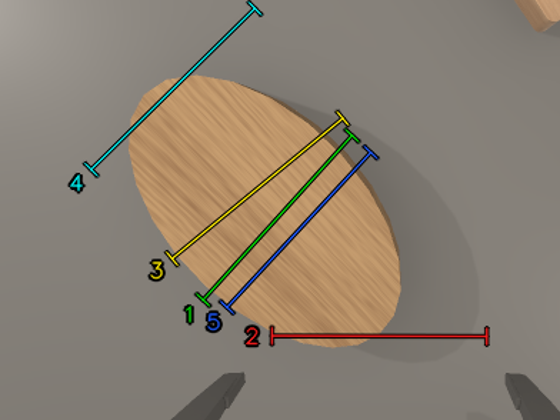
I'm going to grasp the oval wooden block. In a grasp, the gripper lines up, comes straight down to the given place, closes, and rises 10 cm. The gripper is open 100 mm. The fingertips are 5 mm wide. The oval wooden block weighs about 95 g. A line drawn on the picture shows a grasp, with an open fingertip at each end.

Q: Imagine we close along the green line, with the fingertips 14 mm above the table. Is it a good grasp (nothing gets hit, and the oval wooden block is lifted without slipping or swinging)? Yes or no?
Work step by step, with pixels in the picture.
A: Open fingertips: [203, 299] and [352, 135]
Way in: clear.
The fingers overlap it by 4 mm from their tips.
Width at the pads: 82 mm
Once gripped, the pads press on it head-on.
Weight: about 95 g
Center of mass: [276, 219], 3 mm horizontally from the middle of where it's gripped
The pads can hold that.
Answer: Yes
